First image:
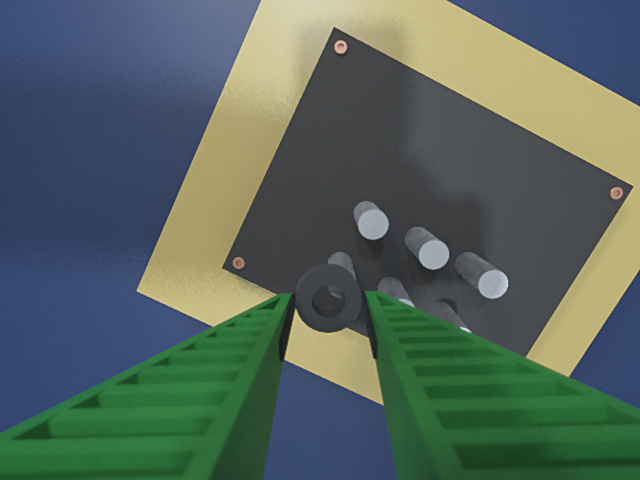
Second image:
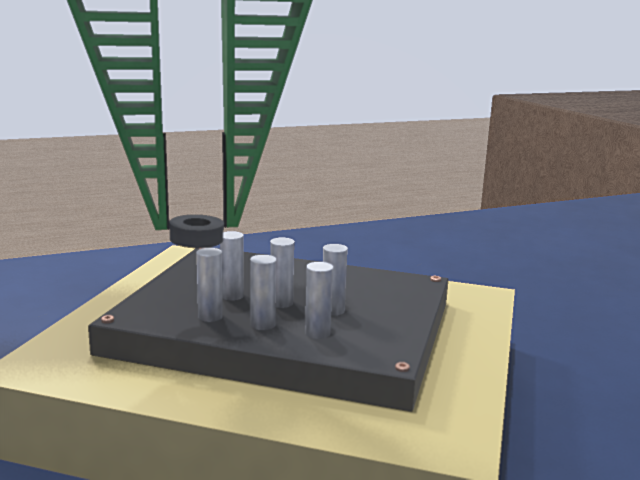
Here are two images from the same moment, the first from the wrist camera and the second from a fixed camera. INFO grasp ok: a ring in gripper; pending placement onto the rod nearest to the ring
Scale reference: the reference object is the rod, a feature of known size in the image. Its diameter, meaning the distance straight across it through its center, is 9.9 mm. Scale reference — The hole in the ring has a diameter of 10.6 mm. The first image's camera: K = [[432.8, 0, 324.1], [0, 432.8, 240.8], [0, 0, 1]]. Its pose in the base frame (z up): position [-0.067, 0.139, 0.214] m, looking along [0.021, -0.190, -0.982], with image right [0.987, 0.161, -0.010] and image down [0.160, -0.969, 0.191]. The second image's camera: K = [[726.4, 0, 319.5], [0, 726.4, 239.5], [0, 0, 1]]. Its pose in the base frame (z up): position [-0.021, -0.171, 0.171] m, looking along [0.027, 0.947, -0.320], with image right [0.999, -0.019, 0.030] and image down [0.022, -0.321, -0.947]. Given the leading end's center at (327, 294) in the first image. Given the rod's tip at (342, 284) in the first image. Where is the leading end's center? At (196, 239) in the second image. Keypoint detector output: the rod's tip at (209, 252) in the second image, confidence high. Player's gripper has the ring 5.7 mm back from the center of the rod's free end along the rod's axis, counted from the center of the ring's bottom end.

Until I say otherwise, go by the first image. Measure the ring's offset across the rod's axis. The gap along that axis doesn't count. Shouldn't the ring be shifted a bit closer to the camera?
Yes
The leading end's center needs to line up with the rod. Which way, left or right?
right
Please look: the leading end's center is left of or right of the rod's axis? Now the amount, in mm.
4.8 mm left
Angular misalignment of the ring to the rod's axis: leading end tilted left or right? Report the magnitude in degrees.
2.6 degrees left
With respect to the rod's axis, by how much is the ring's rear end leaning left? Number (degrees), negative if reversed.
-2.6
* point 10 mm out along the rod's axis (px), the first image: (342, 293)
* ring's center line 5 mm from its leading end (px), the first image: (328, 299)
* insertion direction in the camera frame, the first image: [0.01, -0.19, 0.98]
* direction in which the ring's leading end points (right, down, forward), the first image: [-0.03, -0.19, 0.98]
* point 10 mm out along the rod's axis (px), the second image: (208, 227)
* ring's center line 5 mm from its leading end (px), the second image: (196, 227)
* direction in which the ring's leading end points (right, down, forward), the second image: [-0.07, 0.95, 0.31]
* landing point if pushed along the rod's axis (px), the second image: (196, 253)
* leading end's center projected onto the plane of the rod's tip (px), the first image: (327, 288)
